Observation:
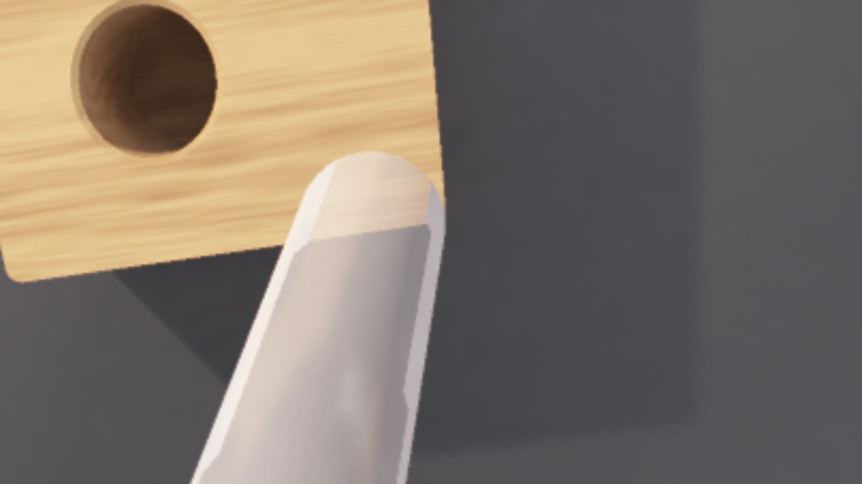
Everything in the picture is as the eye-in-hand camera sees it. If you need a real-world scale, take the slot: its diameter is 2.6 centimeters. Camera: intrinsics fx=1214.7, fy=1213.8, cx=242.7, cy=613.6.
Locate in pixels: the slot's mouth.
(146, 83)

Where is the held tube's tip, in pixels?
(372, 222)

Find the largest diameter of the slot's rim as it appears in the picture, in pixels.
154 px

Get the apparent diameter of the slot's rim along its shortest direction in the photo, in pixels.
138 px

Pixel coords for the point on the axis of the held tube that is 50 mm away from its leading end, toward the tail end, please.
(330, 378)

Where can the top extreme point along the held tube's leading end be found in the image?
(373, 156)

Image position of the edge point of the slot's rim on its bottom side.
(148, 158)

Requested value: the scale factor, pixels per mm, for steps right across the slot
5.4

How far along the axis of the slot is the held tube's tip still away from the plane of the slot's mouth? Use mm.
Hard to tell when looking along the axis: roughly 34 to 59 mm. A look from the side would settle it.

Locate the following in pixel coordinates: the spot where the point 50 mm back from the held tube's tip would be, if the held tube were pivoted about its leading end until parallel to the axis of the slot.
(366, 272)

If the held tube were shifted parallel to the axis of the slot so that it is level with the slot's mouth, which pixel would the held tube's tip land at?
(375, 198)

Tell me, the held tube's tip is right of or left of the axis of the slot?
right

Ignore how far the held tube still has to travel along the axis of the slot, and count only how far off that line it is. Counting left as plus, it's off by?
-42.6 mm

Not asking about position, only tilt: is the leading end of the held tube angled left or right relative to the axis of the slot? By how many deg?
right, 5°

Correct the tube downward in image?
No

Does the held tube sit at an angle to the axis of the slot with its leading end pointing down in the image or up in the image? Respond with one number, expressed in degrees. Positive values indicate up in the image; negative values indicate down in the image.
+16

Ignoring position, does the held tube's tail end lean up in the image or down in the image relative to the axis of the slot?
down
